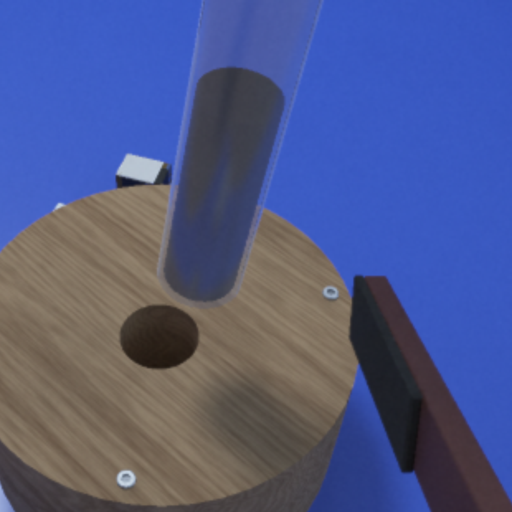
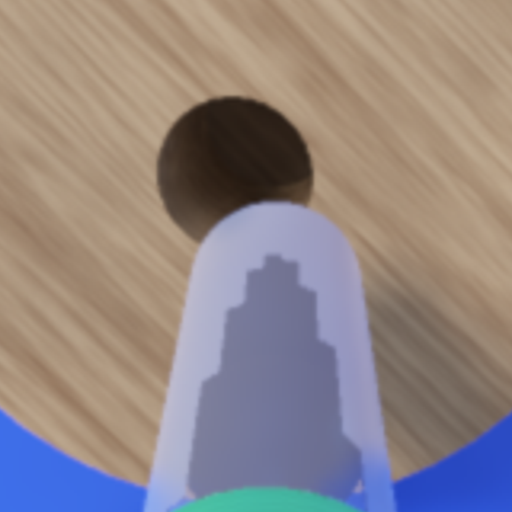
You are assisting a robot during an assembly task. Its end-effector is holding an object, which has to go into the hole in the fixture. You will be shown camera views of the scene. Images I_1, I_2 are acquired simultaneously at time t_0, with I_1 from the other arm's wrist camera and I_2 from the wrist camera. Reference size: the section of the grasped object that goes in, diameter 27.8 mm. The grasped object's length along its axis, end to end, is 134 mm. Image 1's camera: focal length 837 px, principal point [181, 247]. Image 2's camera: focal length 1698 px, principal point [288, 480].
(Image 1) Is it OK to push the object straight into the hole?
No. Swing the object's tail end 7° left, pivoting on its tip. Shift the object 13.3 mm left and 8.1 mm to the far side. Then slide it straight in.
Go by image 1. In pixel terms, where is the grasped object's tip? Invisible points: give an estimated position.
[199, 276]
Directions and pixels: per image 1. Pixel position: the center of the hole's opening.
[159, 335]
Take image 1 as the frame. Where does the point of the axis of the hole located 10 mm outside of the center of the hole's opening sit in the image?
[159, 319]
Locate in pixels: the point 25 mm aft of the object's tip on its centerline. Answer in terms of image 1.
[211, 224]
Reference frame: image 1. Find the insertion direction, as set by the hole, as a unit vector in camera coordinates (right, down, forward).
[-0.02, 0.67, 0.74]
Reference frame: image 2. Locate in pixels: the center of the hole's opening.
[234, 176]
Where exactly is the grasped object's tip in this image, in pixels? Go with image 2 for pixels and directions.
[276, 284]
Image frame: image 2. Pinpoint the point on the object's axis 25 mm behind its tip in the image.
[275, 329]
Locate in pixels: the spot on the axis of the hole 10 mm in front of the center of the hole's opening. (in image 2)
[226, 187]
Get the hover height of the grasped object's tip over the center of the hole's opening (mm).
44.0
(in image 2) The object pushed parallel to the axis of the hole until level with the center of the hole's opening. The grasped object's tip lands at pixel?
[304, 222]
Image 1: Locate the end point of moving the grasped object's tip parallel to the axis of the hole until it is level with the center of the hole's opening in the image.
[195, 354]
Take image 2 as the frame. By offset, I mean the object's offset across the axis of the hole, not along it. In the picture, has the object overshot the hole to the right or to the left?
It has overshot to the right.
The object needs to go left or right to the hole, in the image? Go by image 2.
Left
